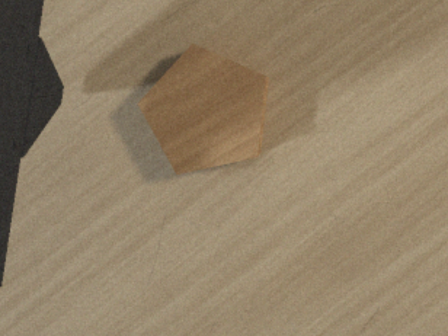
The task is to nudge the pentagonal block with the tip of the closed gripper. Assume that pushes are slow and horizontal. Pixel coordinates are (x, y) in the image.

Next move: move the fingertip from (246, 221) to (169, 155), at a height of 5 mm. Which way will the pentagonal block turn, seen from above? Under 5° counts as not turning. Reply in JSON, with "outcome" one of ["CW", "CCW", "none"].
{"outcome": "CW"}
